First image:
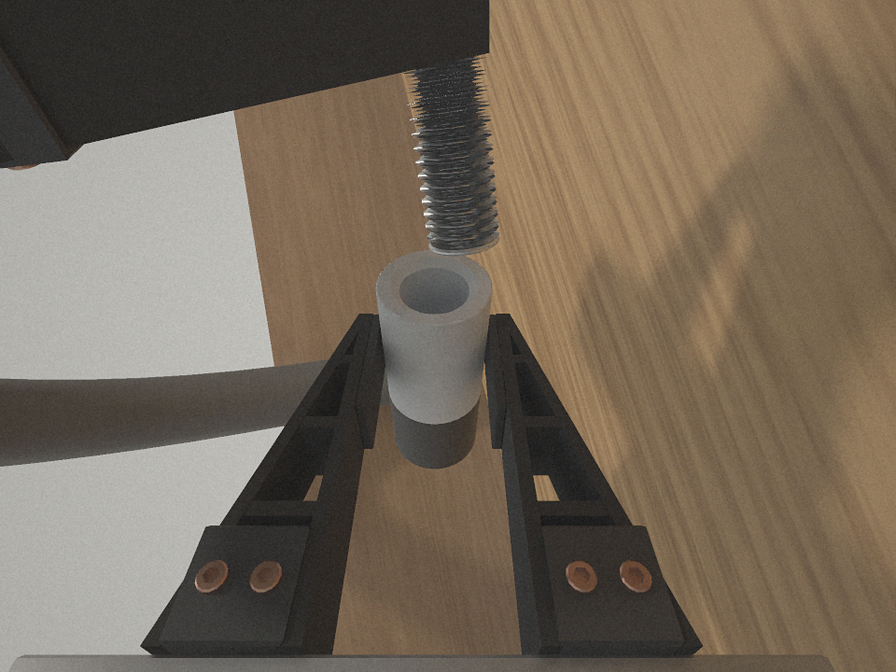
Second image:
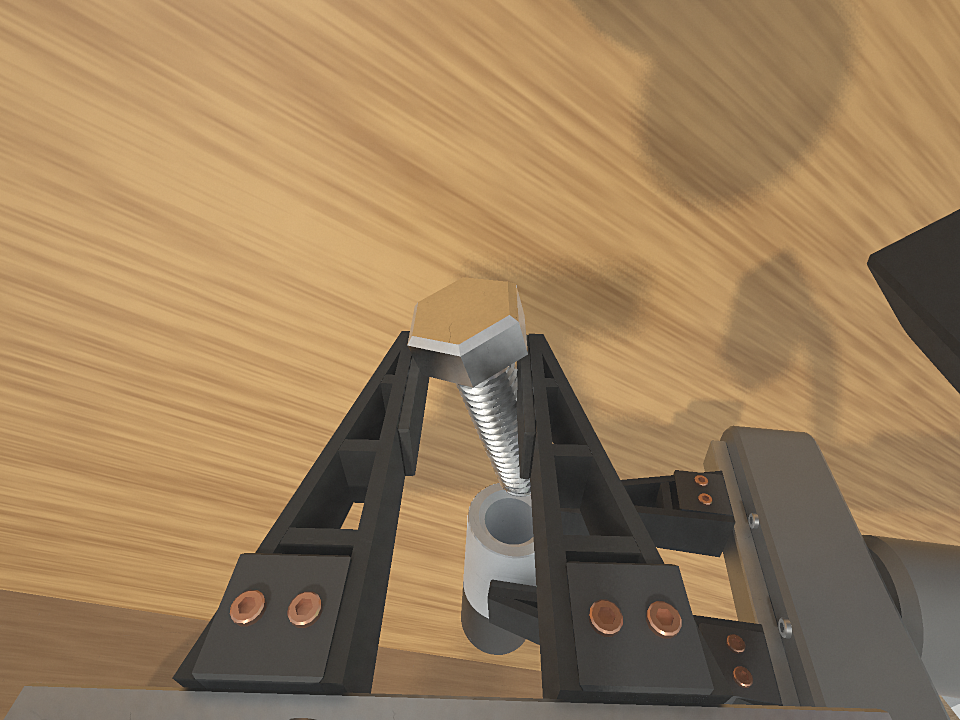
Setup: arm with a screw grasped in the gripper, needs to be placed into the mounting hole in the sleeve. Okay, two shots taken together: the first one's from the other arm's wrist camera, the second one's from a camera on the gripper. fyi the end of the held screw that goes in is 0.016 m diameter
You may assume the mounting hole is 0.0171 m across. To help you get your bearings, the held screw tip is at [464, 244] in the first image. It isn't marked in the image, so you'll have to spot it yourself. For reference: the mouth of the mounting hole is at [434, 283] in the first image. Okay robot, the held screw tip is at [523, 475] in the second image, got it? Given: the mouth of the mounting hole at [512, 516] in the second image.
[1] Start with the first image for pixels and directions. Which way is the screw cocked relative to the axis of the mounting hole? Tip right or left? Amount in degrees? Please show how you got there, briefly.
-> Tip at [464, 244]
30 mm back along its center line: [447, 89]
If it were straight, that would be at [471, 97]
The difference has a component of 24.0 px left
At about 5.62 px/mm, that's 24.0 / 5.62 = 4.3 mm
Its rear end leans asin(4.3 / 30) = 8° that way, so its tip points right
=> 8 degrees right
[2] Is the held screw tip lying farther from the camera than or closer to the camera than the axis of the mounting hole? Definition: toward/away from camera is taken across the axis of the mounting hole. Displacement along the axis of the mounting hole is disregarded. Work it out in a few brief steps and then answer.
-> The first image: tip at [464, 244], mounting hole at [434, 283]
The second image: tip at [523, 475], mounting hole at [512, 516]
Let g be the gap along the axis, d the offset away from the first image's camera, and s the offset to the right in the first image
s ≈ 6.6 mm
In the first image it looks 8.4 mm out along the axis: 0.76 g + 0.64 d - 0.03 s = 8.4
In the second image it looks 1.6 mm across the axis (right is positive): -1.0 d + 0.01 s = 1.6
Solving: g = 12.6 mm, d = -1.5 mm
=> closer
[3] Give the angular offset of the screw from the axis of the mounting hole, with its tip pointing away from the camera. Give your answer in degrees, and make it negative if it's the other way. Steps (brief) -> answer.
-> If it were straight, the screw would be seen about 55° from end-on
It's seen about 72° from end-on
Its rear end leans 72 - 55 = 17° farther from the camera, so its tip points closer to the camera
=> -17
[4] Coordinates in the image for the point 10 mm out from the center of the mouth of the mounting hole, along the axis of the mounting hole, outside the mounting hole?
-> [434, 249]
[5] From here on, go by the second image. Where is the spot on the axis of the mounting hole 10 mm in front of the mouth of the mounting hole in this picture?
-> [515, 496]
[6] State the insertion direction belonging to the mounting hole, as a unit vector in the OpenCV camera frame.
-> [-0.06, 0.79, 0.61]
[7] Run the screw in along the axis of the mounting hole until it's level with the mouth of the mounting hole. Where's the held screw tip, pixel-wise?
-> [519, 500]
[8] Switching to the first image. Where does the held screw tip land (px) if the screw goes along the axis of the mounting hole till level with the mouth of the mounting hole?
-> [461, 288]
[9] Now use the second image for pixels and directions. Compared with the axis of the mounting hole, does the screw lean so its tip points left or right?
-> right
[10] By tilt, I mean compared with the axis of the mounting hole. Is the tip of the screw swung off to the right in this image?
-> Yes.
